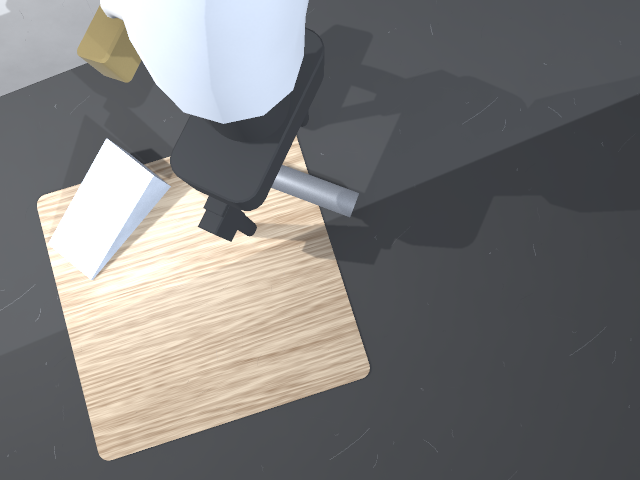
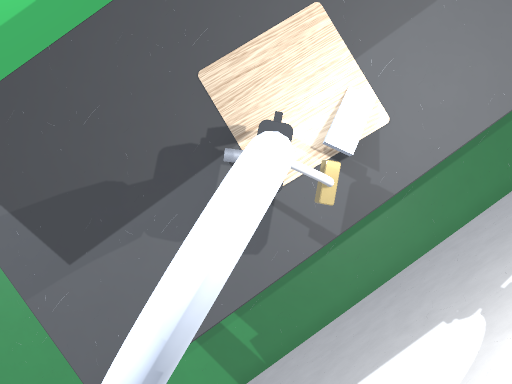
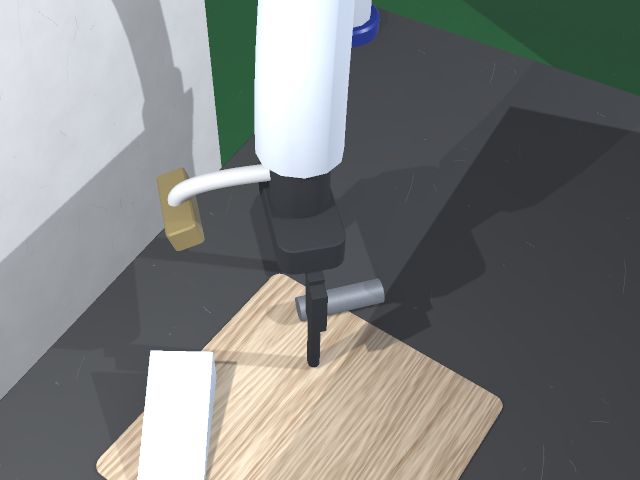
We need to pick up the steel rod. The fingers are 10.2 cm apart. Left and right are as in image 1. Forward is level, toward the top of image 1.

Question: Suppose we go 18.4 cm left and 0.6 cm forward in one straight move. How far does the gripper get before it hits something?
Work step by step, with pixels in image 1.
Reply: Path of the gripper's tip: [276, 173] to [83, 167]
Height above the table: 0.4 cm to 0.4 cm
After 10.2 cm, a finger hits the wedge at [127, 217].
Answer: About 10.2 cm
